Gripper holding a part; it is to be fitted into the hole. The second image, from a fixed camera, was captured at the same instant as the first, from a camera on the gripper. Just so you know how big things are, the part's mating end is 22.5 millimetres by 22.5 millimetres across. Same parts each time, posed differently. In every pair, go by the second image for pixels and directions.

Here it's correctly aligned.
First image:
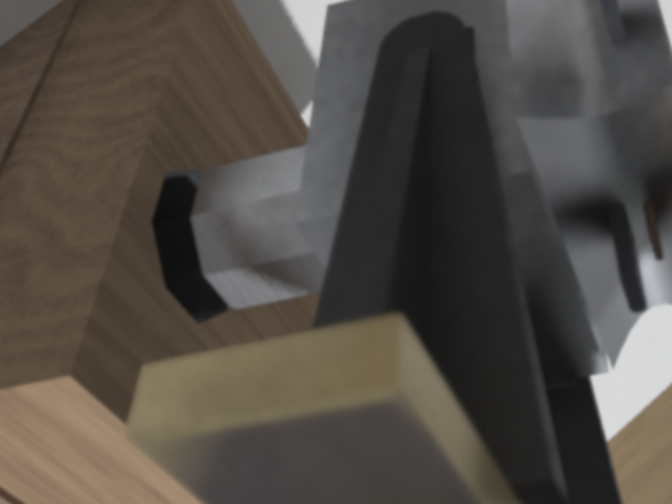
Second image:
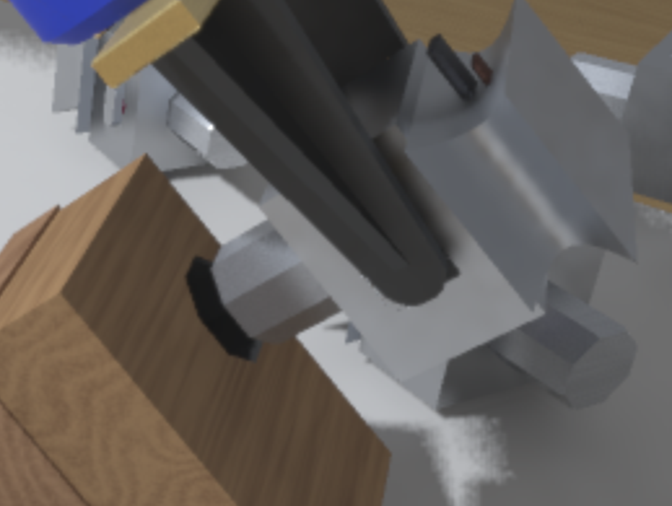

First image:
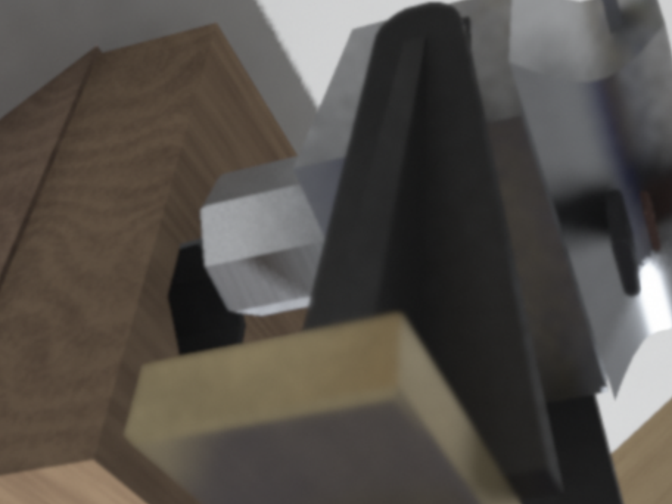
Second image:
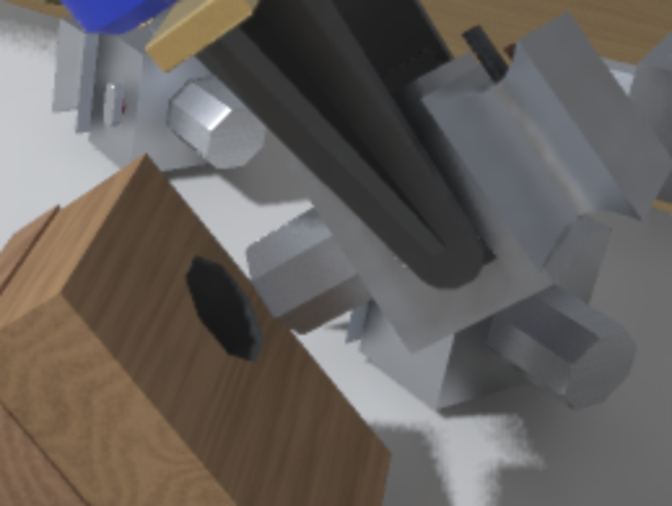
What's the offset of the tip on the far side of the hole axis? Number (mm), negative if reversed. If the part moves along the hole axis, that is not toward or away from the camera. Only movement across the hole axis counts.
10.3

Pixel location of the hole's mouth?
(225, 308)

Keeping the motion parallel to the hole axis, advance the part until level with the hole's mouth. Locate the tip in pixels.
(246, 305)

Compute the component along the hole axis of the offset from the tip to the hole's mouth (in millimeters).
8.6 mm

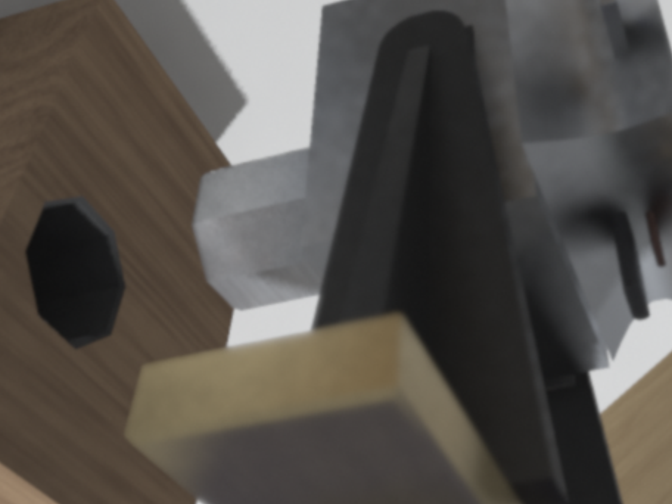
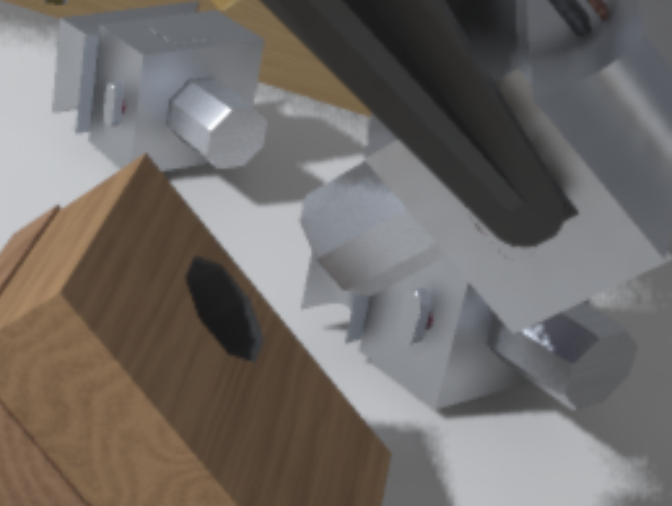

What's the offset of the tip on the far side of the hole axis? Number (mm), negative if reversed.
-0.2

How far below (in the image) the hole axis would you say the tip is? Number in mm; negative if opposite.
0.0

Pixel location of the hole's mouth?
(225, 308)

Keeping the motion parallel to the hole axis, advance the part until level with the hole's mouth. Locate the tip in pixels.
(224, 308)

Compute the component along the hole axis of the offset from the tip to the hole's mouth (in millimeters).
28.1 mm

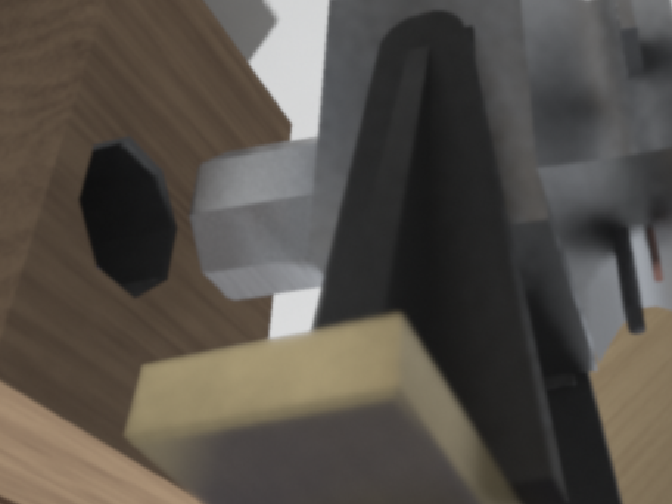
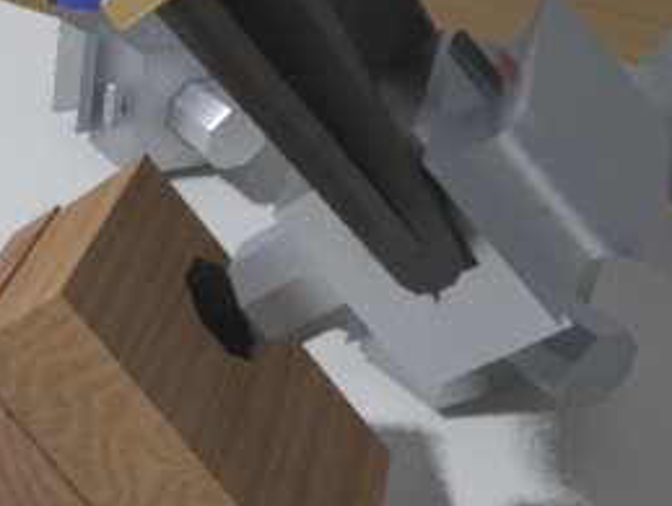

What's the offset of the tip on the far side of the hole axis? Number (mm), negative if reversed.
-6.9

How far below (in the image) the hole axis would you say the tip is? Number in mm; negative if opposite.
1.9

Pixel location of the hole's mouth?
(225, 308)

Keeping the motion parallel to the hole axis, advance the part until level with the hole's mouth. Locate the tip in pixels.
(217, 322)

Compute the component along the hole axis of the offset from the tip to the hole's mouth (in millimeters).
12.5 mm

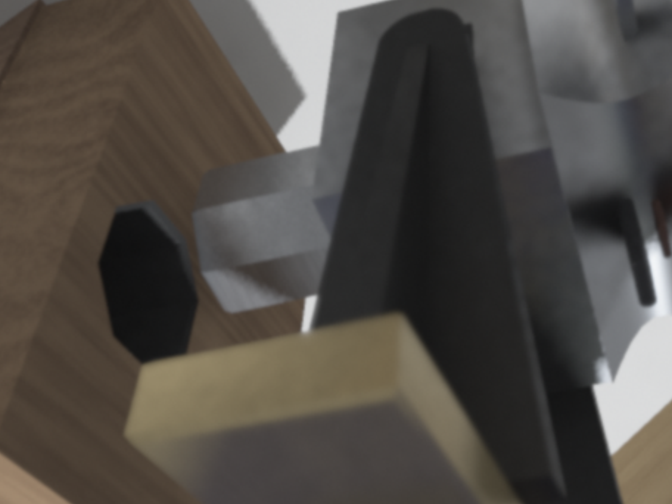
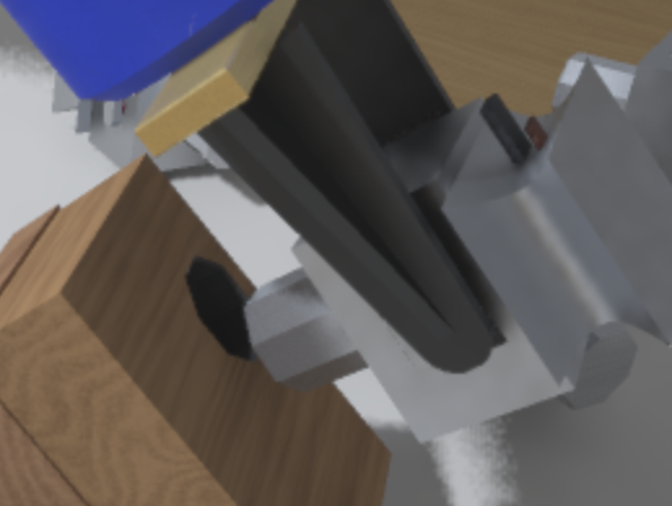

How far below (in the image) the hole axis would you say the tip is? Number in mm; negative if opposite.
11.4

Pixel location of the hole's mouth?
(225, 308)

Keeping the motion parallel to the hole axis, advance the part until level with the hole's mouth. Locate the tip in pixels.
(249, 355)

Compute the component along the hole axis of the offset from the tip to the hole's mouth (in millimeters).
7.5 mm

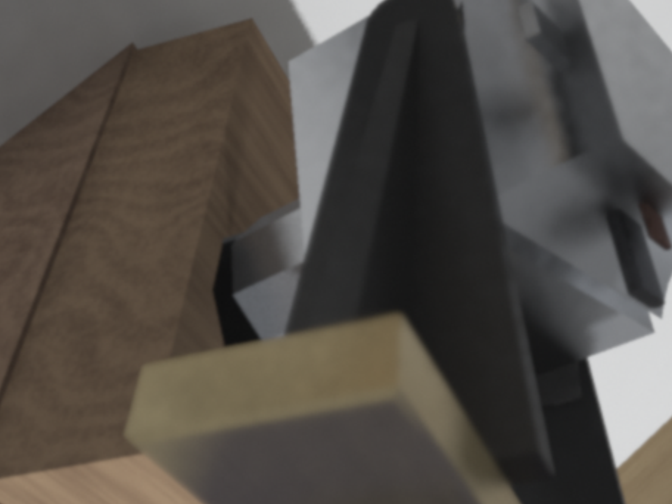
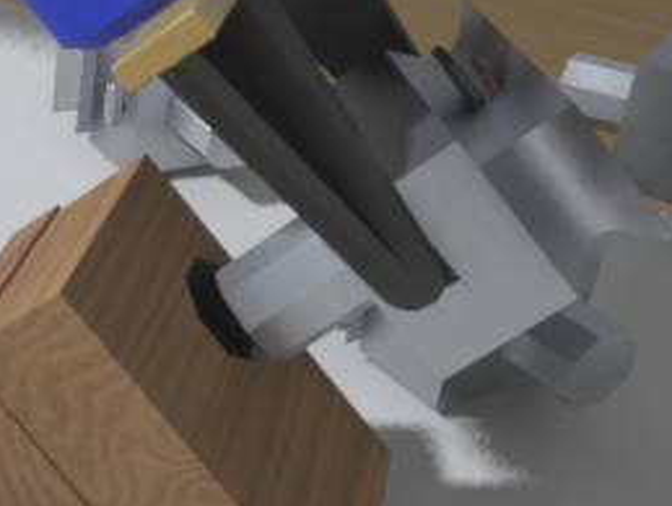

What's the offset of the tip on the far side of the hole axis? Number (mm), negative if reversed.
0.2

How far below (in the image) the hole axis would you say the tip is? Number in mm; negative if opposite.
4.2

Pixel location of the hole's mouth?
(225, 308)

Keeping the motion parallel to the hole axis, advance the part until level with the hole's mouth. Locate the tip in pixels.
(235, 325)

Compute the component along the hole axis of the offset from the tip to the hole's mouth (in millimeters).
3.4 mm
